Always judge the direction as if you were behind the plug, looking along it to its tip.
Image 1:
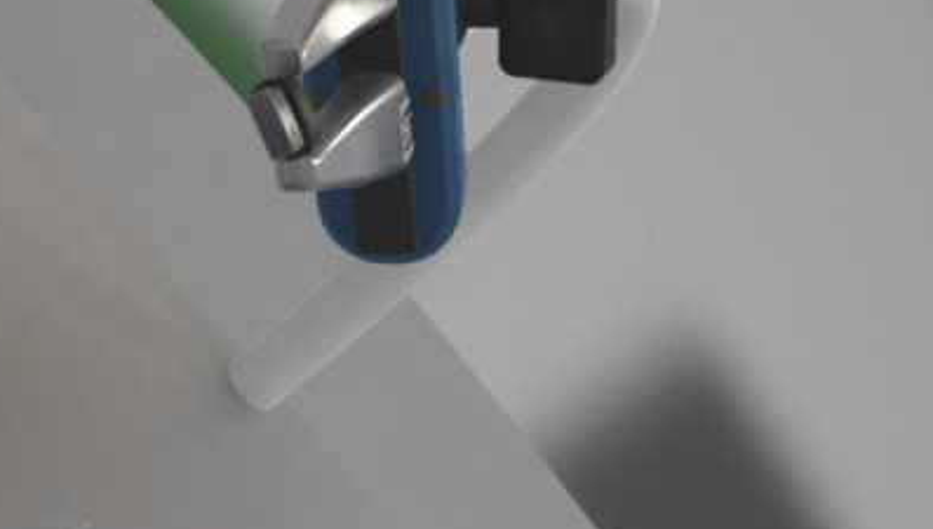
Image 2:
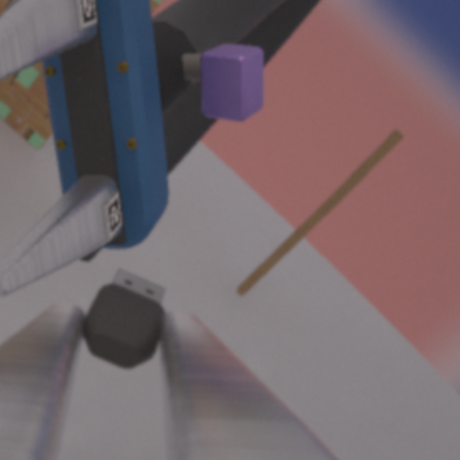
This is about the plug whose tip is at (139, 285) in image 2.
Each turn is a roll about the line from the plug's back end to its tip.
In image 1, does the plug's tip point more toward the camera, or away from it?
Toward

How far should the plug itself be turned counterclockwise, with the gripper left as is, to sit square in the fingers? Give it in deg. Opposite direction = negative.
18

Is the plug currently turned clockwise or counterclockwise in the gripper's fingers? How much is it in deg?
Clockwise, 18°
